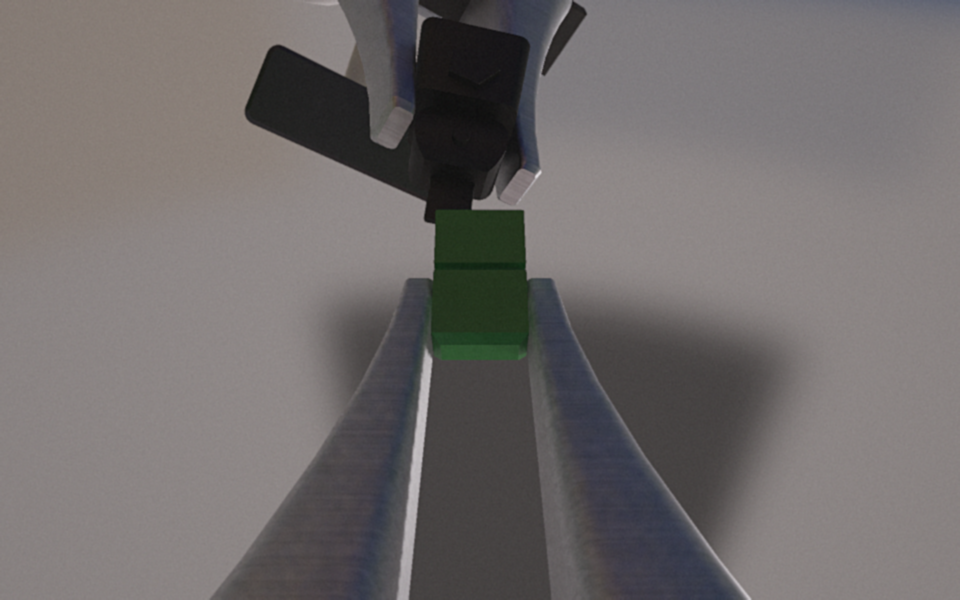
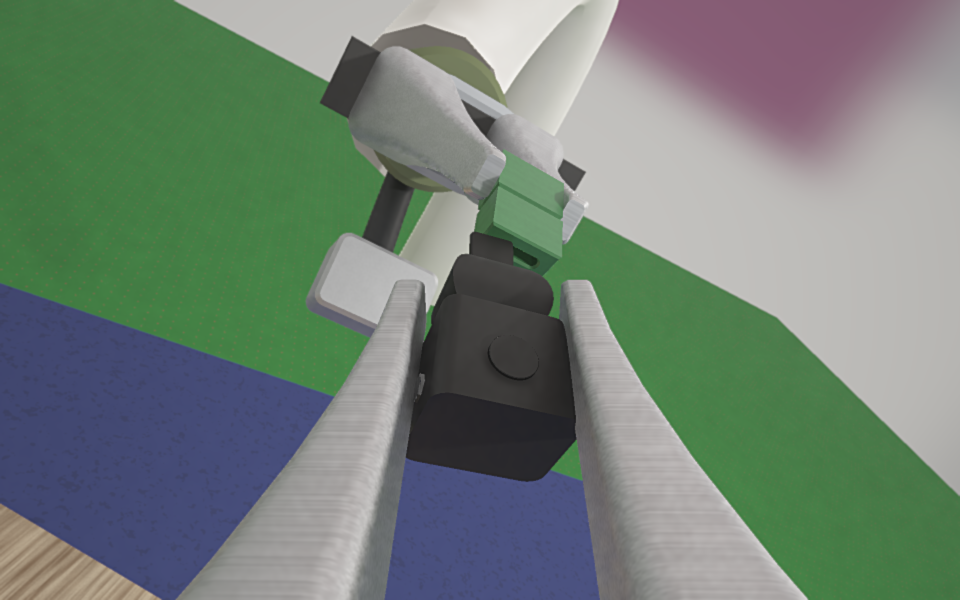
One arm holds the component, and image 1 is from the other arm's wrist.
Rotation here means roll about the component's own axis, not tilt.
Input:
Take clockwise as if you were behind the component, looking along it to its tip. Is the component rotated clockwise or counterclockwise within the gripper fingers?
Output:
clockwise
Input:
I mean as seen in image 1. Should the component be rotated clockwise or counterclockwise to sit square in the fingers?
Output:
clockwise
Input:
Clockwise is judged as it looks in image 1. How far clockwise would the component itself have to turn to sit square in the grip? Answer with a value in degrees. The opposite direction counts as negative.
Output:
20
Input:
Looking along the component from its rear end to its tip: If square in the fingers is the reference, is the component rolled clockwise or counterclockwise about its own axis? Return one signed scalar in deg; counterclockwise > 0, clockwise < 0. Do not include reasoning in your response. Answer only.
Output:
-20
